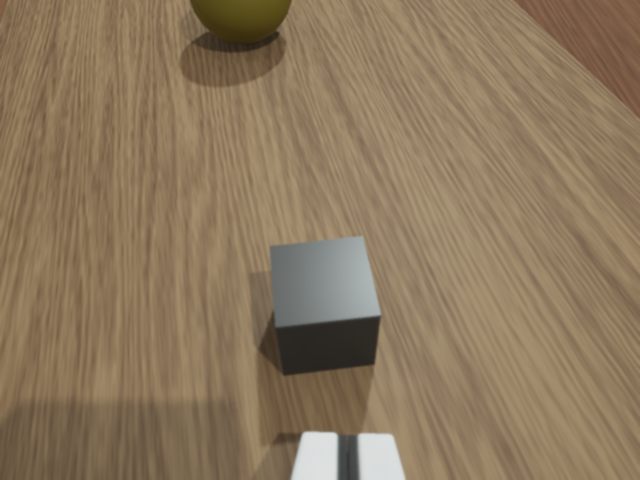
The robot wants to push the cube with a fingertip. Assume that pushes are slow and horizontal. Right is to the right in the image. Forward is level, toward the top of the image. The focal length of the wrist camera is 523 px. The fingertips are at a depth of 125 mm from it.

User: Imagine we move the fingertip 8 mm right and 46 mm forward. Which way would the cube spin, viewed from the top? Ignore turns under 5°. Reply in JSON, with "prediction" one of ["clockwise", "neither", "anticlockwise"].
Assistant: {"prediction": "anticlockwise"}
